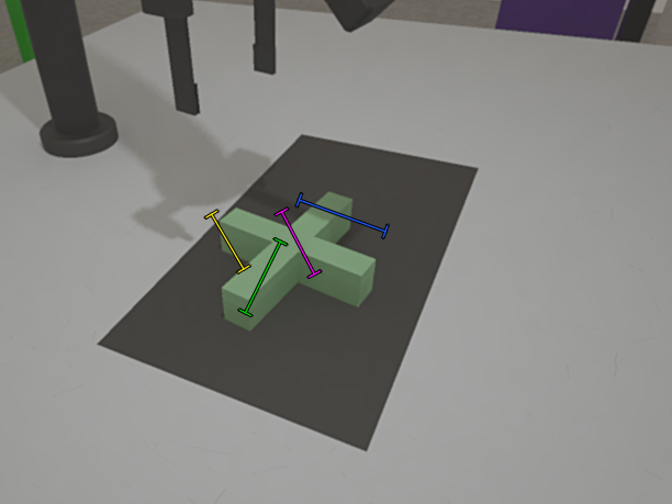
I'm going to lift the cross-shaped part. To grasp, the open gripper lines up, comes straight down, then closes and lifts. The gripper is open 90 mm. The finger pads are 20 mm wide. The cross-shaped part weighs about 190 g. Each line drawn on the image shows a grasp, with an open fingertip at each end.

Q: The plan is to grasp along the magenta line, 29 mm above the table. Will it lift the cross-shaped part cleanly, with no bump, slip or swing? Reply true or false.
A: true
